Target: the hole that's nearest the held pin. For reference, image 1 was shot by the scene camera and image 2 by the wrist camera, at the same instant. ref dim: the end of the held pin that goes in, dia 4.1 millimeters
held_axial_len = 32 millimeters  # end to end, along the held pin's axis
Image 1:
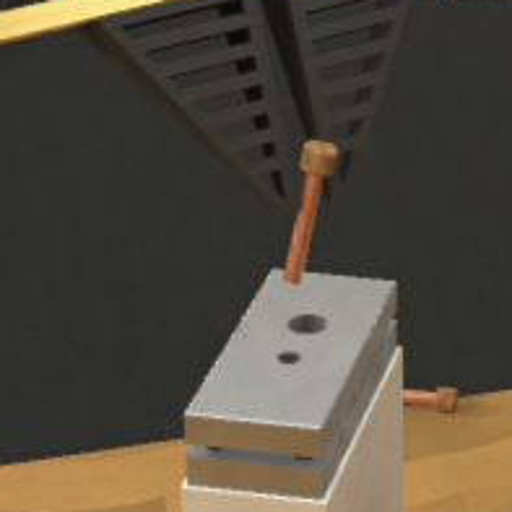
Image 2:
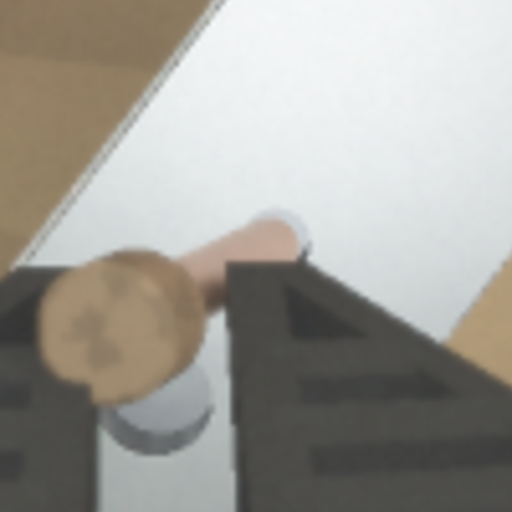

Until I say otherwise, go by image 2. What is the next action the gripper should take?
Swing the held pin's rear end 14° to the right, pivoting on its tip. Shift the held pin 2.8 mm toward the bottom of the picture. Then guide it straight in.
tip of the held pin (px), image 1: (291, 280)
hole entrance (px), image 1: (289, 357)
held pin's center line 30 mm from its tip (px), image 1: (319, 156)
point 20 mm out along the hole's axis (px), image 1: (287, 280)
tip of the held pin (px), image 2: (269, 246)
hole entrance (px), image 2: (275, 242)
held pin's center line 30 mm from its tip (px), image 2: (119, 327)
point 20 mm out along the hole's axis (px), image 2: (271, 284)
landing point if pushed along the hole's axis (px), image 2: (274, 208)
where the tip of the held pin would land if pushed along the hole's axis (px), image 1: (294, 363)
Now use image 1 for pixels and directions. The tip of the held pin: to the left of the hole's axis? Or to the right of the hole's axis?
right
